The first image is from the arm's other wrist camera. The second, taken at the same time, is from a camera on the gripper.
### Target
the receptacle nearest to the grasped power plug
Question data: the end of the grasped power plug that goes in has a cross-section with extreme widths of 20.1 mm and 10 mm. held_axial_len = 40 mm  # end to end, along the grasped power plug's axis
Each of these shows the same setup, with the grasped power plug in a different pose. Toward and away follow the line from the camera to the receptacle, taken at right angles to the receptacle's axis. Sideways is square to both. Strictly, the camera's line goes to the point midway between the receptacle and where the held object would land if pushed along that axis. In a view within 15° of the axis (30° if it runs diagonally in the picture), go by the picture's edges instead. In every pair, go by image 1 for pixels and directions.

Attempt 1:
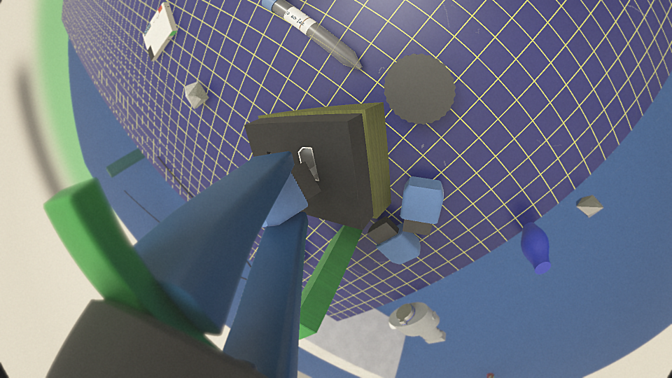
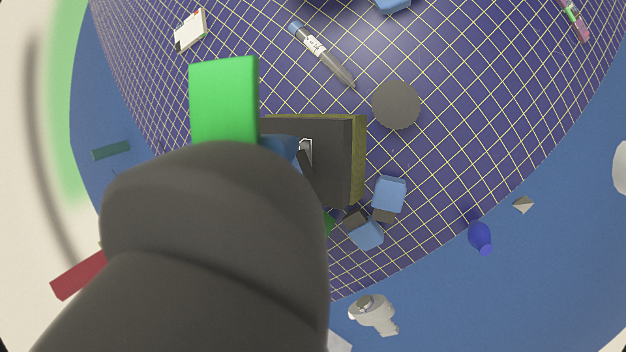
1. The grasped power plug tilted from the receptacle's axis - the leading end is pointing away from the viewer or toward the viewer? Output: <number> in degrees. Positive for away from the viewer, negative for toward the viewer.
-7
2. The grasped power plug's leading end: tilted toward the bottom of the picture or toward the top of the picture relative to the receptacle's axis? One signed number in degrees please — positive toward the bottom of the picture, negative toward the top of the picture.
+6
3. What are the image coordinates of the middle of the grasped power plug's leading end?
(309, 178)
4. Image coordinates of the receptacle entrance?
(308, 163)
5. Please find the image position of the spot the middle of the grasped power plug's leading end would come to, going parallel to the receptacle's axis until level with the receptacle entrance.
(313, 175)

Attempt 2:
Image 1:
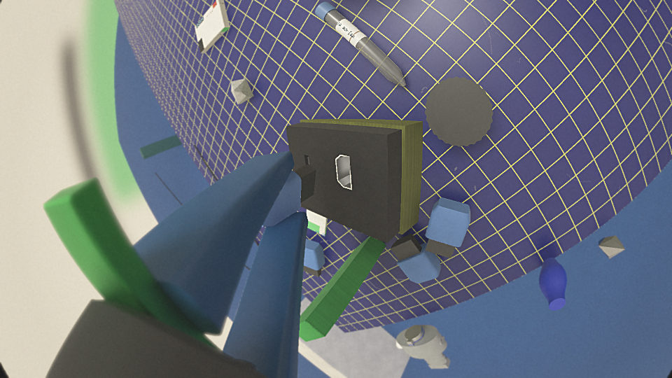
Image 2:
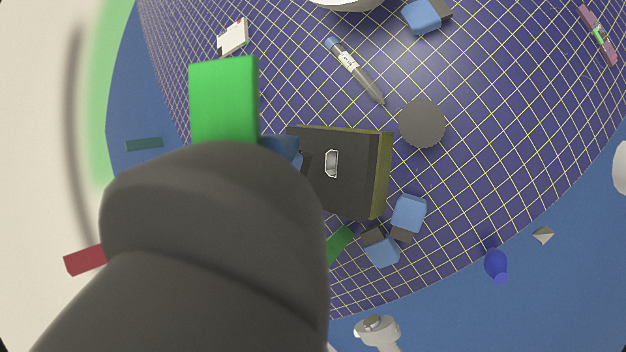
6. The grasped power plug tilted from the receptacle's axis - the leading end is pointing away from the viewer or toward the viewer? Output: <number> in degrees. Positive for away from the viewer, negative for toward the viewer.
-2
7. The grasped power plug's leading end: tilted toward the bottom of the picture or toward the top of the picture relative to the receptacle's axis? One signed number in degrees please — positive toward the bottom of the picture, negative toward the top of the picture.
-4
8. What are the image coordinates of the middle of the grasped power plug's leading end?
(309, 178)
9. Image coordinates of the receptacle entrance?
(343, 171)
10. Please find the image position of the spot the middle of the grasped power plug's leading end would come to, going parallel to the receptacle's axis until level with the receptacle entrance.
(331, 168)

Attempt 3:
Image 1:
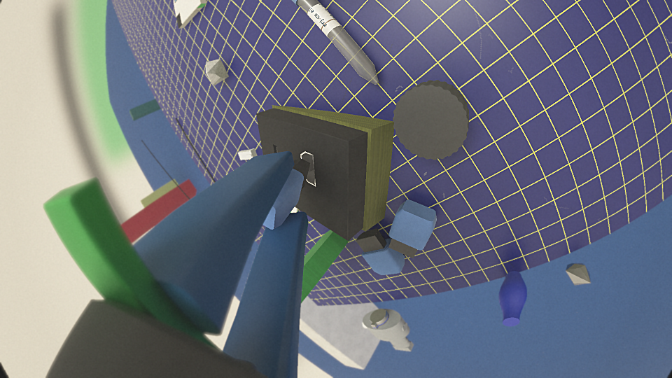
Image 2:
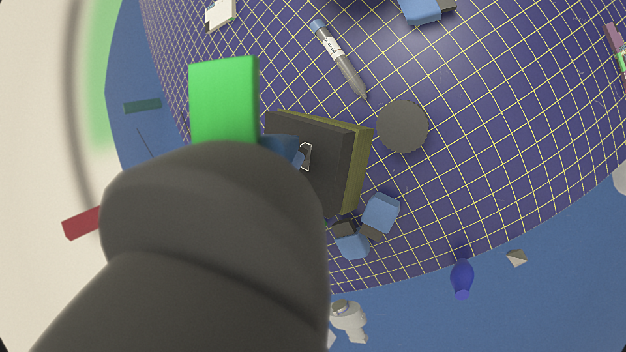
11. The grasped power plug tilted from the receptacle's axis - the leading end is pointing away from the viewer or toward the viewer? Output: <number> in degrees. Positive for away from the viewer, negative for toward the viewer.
+13
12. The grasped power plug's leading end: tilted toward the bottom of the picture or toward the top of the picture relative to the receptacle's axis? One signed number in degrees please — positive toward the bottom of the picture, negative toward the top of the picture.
-16
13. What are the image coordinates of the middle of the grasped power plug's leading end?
(300, 171)
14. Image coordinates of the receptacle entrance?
(307, 168)
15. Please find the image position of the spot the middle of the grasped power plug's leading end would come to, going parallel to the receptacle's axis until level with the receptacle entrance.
(306, 168)

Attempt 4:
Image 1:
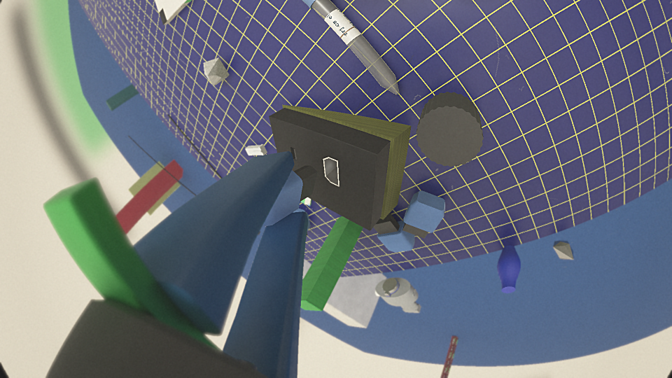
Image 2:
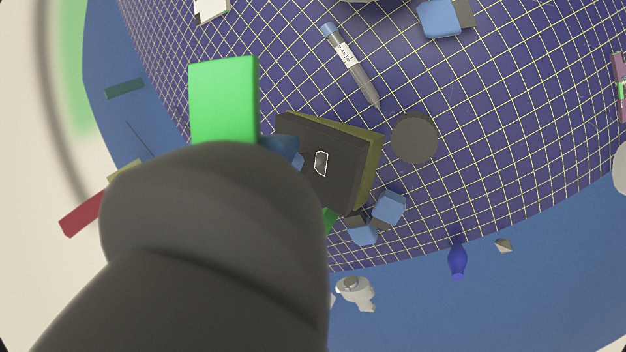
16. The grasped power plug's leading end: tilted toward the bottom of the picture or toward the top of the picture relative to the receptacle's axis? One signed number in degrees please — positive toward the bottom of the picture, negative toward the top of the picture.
+10
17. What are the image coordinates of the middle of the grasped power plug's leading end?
(309, 178)
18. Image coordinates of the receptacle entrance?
(331, 171)
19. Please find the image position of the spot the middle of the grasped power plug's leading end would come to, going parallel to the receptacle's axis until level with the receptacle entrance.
(327, 162)

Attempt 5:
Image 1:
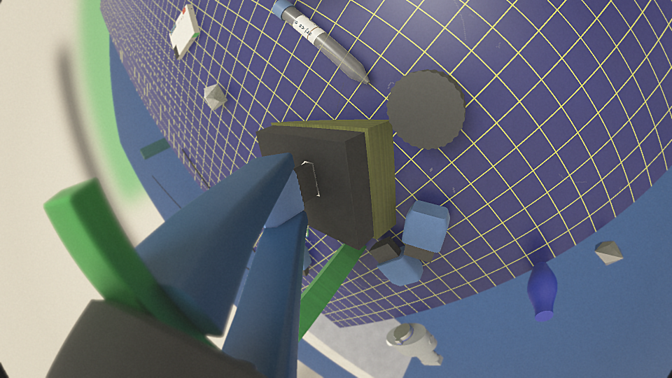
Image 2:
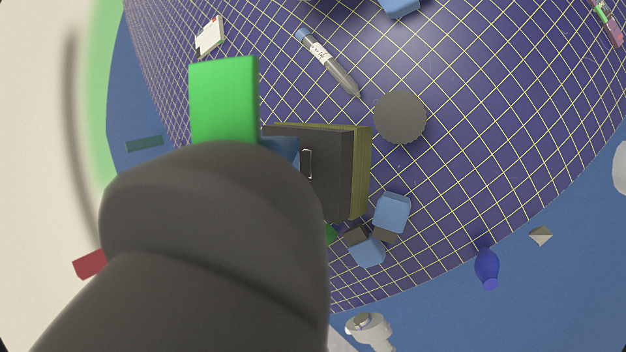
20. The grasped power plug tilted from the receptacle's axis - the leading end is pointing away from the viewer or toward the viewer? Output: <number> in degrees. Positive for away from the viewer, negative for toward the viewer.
0
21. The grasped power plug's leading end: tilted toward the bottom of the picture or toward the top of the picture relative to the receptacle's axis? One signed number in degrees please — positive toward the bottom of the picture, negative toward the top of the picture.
0
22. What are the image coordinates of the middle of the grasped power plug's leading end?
(309, 178)
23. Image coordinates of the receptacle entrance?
(309, 178)
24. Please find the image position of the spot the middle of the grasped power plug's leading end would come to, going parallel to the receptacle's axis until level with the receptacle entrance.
(309, 178)
